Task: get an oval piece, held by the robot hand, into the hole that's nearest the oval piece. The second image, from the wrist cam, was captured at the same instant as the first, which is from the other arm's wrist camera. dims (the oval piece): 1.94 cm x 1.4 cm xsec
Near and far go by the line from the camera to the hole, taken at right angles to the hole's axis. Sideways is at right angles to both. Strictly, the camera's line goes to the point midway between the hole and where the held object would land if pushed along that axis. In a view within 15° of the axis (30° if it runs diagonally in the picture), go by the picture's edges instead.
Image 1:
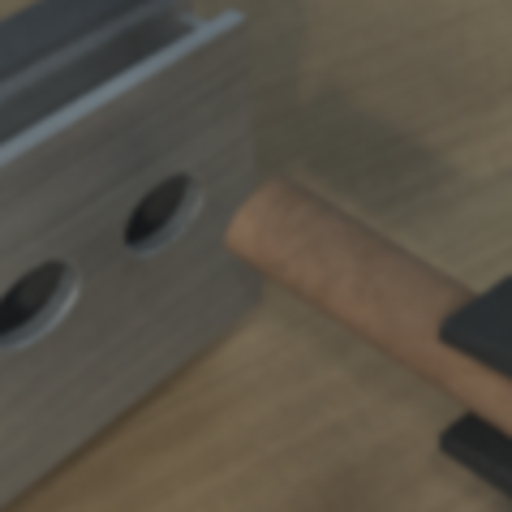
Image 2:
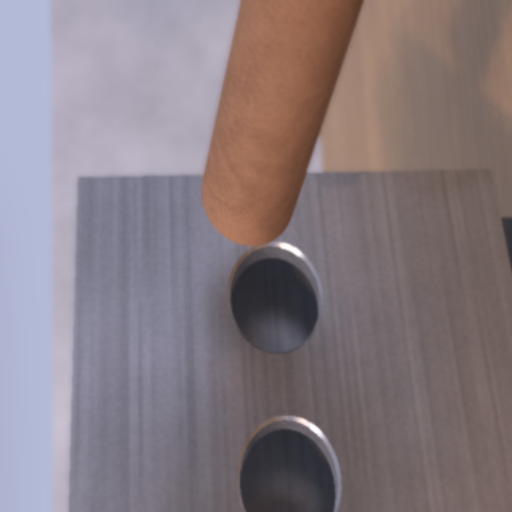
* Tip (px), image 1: (258, 213)
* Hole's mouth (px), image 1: (165, 213)
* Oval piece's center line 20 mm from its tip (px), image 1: (348, 270)
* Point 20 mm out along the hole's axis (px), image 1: (243, 260)
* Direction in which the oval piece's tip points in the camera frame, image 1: [-0.78, -0.43, 0.45]
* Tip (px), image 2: (248, 194)
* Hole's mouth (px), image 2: (275, 296)
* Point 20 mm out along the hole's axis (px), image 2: (280, 224)
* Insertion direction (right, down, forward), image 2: [-0.08, 0.45, 0.89]
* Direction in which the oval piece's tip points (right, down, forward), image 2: [-0.25, 0.53, 0.81]
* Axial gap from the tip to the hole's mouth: 16.7 mm
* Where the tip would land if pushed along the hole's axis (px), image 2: (246, 256)
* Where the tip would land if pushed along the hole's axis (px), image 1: (192, 176)
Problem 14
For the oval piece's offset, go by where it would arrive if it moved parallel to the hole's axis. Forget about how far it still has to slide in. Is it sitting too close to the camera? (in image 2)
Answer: No
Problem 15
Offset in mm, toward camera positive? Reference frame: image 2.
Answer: -7.3 mm
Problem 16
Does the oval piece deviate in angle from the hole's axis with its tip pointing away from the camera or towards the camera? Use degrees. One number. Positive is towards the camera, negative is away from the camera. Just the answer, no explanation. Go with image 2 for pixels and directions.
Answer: 6
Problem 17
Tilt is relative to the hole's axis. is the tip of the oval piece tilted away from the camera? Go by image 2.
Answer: no
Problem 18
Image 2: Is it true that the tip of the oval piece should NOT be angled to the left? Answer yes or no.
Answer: yes
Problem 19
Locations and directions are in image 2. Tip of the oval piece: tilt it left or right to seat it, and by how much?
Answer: Right by 9°
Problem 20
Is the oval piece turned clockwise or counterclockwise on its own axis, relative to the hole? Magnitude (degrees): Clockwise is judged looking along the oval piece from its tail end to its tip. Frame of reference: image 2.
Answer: 5 degrees clockwise
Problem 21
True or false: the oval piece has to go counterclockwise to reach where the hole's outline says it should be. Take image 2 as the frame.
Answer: True.
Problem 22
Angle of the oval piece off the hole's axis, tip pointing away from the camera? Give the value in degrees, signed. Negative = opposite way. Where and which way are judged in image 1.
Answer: -11
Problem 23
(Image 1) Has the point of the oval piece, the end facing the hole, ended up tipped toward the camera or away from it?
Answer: Toward the camera
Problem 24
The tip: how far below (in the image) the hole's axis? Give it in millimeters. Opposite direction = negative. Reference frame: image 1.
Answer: -8.6
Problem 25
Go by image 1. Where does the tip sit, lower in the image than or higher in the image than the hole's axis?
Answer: Higher
